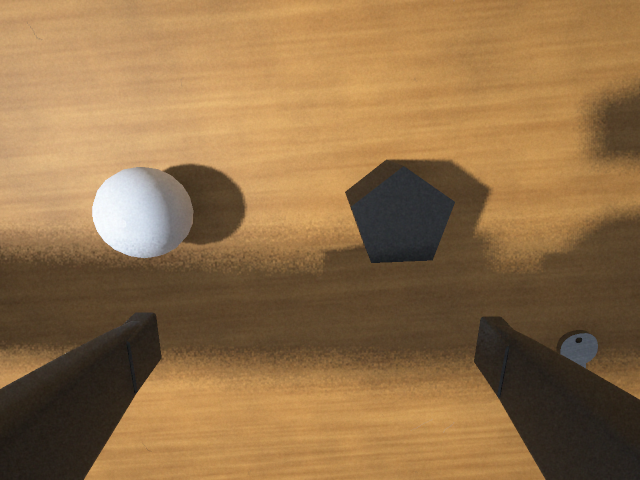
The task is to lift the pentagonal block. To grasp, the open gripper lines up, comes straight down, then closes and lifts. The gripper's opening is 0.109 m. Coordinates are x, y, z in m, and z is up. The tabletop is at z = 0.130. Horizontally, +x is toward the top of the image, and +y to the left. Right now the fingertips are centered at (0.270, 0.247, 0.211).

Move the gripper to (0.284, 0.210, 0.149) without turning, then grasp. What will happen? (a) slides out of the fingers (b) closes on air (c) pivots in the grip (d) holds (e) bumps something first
d

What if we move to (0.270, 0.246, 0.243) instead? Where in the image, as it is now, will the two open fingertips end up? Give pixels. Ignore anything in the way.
(109, 403) and (533, 408)

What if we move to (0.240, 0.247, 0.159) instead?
(210, 333) and (426, 335)

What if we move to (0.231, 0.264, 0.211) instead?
(129, 428) and (420, 431)

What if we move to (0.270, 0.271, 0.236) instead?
(34, 385) and (430, 390)

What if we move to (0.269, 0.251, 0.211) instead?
(148, 337) and (465, 341)

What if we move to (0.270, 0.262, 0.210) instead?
(119, 335) and (434, 338)

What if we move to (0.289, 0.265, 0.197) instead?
(122, 270) and (420, 273)
